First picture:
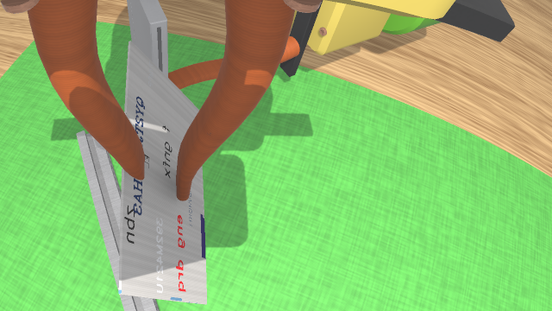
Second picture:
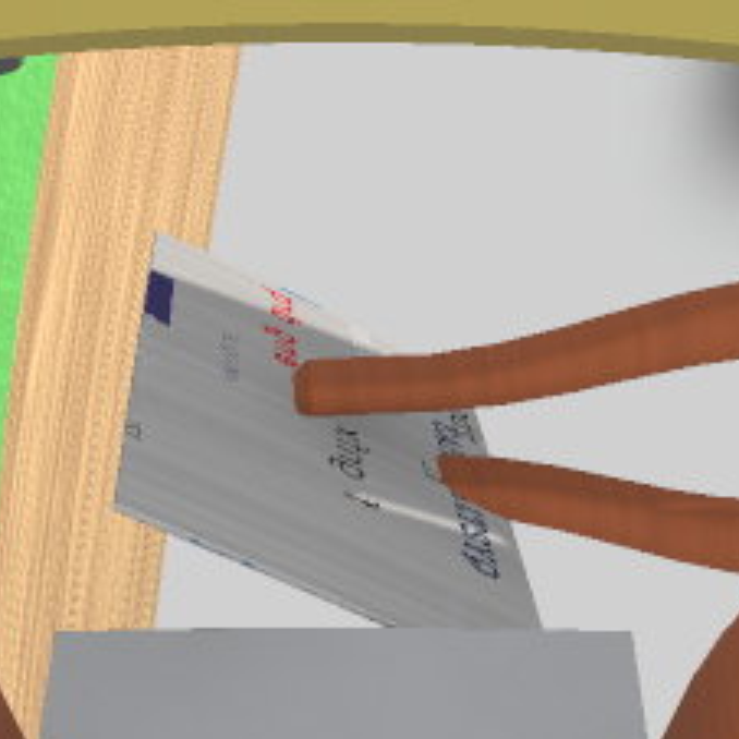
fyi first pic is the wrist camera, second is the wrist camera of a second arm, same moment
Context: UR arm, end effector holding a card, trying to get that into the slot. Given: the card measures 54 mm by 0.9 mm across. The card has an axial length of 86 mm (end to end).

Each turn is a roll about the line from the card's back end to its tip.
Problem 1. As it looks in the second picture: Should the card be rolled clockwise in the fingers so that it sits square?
no

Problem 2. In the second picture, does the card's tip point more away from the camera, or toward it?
toward

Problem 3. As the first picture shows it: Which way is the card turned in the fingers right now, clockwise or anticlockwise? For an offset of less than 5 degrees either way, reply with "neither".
anticlockwise

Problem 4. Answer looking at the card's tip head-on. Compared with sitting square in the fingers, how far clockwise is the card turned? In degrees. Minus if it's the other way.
31
